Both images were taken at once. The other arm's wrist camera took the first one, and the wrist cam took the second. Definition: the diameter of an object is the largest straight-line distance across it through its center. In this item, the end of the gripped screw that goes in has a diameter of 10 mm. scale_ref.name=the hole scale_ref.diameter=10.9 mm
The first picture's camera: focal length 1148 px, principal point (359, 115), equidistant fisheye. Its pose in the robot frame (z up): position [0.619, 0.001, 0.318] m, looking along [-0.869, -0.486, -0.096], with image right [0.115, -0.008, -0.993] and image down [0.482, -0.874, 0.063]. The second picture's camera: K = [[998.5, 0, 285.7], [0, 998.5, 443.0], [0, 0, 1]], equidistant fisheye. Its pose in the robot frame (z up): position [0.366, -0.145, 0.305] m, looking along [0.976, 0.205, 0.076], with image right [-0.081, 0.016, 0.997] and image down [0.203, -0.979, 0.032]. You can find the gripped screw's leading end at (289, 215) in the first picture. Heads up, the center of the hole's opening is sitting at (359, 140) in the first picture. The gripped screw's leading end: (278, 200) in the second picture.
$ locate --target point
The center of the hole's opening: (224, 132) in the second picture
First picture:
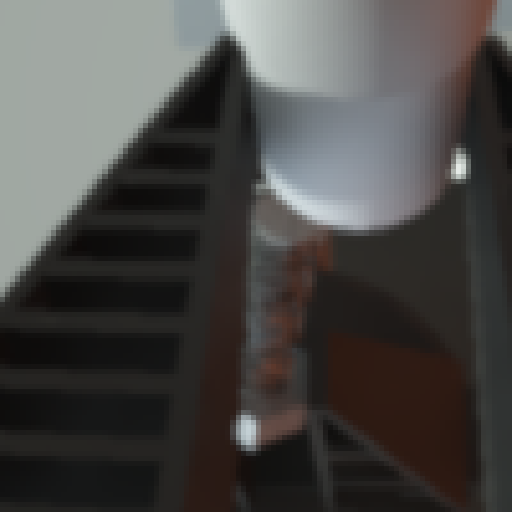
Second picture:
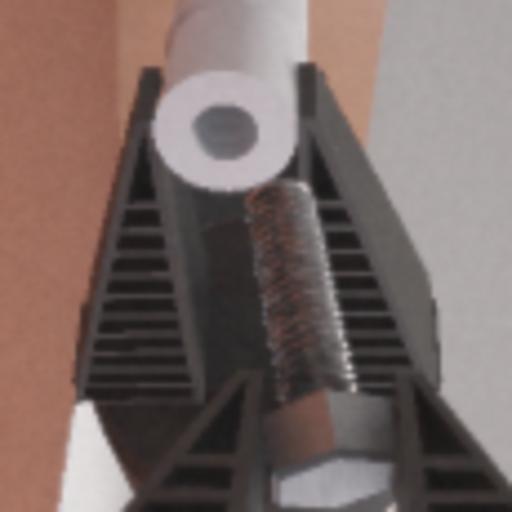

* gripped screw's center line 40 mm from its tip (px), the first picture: (255, 388)
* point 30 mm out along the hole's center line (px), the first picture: (359, 254)
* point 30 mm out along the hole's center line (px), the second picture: (209, 249)
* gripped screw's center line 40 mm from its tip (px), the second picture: (329, 453)
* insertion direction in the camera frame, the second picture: [0.02, -0.77, 0.64]
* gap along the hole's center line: 19.9 mm
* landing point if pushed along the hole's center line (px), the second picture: (282, 127)
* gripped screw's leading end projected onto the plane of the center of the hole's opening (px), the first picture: (280, 134)

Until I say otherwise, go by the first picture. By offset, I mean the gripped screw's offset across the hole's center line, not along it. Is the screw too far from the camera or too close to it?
Too far from the camera, by 1.4 mm.

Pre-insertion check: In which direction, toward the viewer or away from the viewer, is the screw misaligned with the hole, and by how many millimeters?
Away from the viewer, 1.4 mm

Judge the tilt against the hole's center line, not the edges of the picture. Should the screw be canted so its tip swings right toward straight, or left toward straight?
Left

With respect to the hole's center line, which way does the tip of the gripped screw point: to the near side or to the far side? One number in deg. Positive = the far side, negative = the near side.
15

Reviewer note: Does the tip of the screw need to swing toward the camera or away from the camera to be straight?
The tip needs to swing 15° toward the camera.

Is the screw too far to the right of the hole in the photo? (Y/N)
N

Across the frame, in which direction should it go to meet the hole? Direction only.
right
